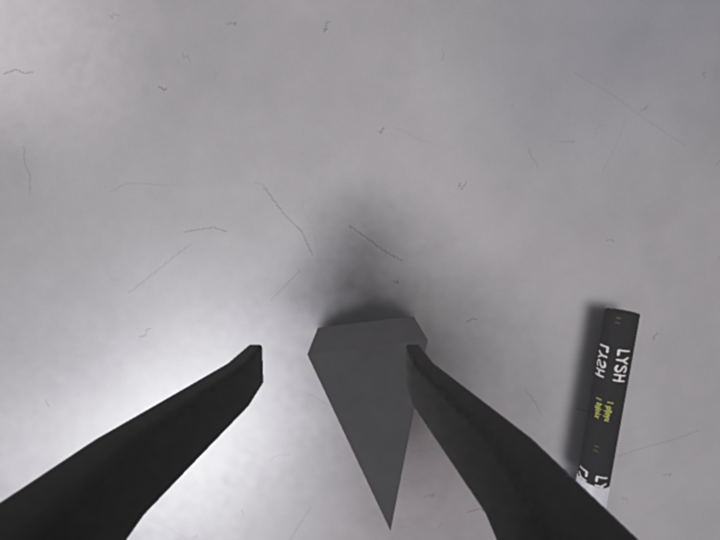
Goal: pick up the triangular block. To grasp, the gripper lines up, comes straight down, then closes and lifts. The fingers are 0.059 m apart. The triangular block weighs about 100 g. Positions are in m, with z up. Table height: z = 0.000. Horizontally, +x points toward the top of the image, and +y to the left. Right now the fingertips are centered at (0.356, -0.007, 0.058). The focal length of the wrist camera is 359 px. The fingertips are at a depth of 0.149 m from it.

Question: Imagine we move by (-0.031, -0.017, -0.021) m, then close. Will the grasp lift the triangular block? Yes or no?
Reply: Yes

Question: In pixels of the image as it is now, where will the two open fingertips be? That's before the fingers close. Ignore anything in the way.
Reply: (311, 409) and (433, 409)
